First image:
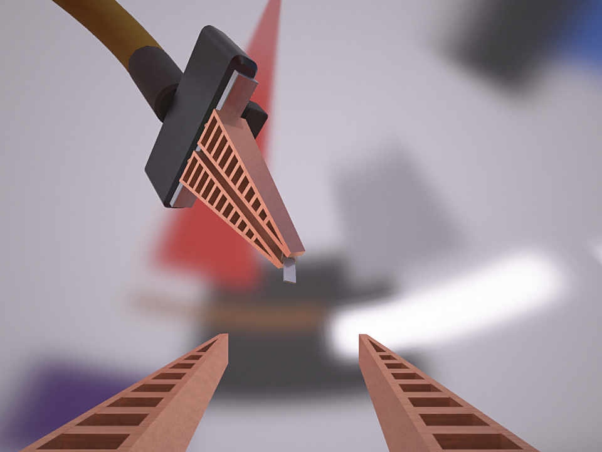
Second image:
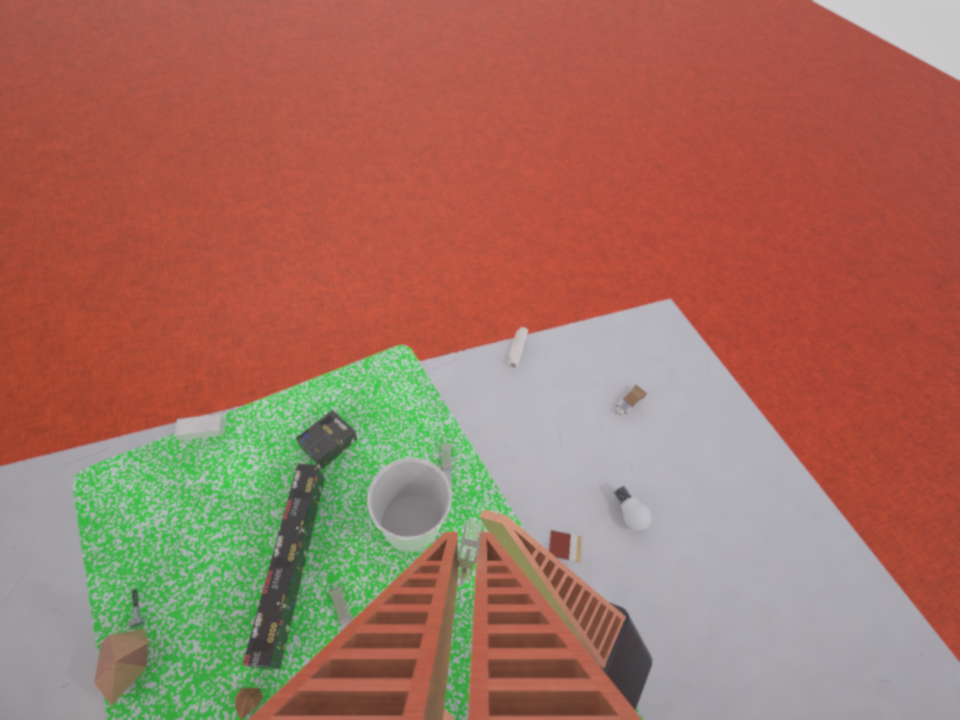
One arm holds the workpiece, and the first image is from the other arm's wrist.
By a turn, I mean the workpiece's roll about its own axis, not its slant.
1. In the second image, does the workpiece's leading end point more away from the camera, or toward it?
away
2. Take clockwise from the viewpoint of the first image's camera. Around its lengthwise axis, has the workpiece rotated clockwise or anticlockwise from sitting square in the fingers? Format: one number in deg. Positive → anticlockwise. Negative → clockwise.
11.2
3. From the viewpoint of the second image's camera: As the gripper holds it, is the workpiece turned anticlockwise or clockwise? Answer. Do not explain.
clockwise
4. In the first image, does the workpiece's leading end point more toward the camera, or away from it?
toward
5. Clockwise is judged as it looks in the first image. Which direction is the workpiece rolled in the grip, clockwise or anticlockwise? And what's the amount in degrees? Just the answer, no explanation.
anticlockwise, 11.2°
